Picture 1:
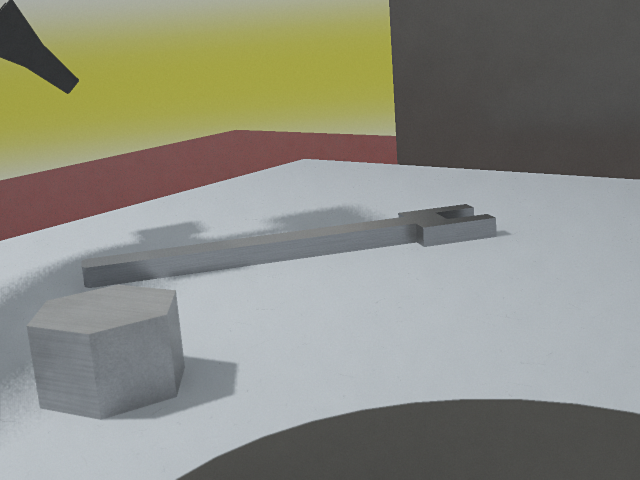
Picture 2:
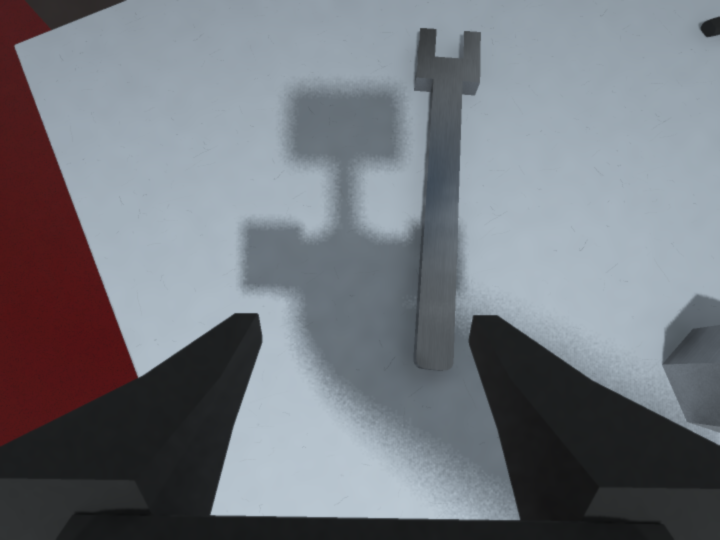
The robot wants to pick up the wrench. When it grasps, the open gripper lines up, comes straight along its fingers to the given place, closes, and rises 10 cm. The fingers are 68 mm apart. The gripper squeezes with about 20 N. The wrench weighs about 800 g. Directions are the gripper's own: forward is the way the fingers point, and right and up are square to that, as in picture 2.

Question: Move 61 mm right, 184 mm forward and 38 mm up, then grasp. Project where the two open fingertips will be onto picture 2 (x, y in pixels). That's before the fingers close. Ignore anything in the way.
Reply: [402, 132] and [495, 132]

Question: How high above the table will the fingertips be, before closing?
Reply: 23 mm

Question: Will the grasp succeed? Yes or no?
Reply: No

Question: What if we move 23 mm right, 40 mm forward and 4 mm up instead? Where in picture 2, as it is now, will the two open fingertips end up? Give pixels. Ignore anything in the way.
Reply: [339, 259] and [502, 260]

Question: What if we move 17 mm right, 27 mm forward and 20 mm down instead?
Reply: [323, 326] and [486, 327]

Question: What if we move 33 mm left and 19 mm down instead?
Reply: [175, 368] and [368, 370]

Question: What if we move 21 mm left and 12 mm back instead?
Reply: [181, 349] and [410, 351]

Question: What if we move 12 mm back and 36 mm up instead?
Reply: [228, 239] and [504, 240]

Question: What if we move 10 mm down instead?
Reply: [264, 350] and [466, 352]

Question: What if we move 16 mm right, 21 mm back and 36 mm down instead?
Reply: [308, 458] and [523, 461]

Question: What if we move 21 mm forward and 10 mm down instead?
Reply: [278, 312] and [452, 313]
